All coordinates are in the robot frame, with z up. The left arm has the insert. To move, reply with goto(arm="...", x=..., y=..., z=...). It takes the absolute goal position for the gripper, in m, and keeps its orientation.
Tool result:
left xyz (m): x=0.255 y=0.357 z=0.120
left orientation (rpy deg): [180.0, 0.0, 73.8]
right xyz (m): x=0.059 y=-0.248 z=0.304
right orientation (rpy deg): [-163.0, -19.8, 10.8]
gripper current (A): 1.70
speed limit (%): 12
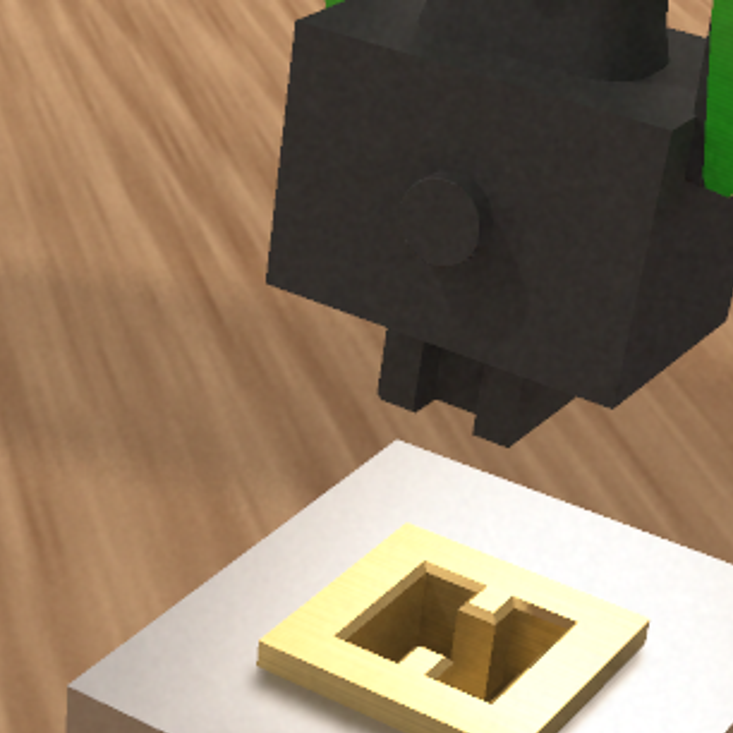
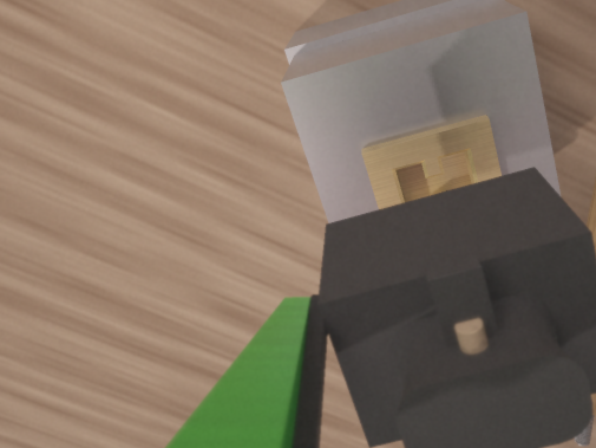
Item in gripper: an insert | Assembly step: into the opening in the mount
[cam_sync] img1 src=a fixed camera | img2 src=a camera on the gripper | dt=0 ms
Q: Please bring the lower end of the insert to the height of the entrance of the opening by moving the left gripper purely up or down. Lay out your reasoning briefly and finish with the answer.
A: Now at x=0.255 y=0.357 z=0.120
Move by x=0.000 y=0.000 z=-0.024
x: 0.255 + 0.000 = 0.255
y: 0.357 + 0.000 = 0.357
z: 0.120 - 0.024 = 0.096
Answer: goto(arm="left", x=0.255, y=0.357, z=0.096)

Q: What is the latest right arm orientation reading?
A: [-163.0, -19.8, 10.8]
